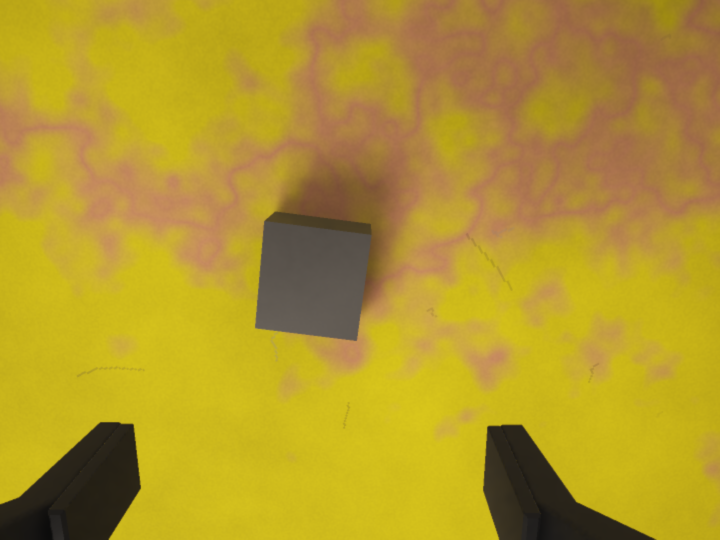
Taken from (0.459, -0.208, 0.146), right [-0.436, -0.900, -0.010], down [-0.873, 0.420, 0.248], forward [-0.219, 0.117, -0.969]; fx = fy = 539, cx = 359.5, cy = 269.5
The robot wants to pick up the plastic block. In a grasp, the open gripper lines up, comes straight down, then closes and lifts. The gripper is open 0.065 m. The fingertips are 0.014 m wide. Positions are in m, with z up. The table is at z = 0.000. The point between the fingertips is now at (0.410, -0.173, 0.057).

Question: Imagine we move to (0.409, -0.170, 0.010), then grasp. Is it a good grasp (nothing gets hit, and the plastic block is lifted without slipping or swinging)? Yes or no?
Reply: No

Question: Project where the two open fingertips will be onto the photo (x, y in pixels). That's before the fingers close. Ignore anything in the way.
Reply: (200, 365) and (438, 366)

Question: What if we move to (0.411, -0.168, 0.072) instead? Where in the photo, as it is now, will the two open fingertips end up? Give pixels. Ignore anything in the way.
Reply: (71, 524) and (475, 527)

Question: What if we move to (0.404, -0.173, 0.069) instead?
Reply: (127, 526) and (514, 529)
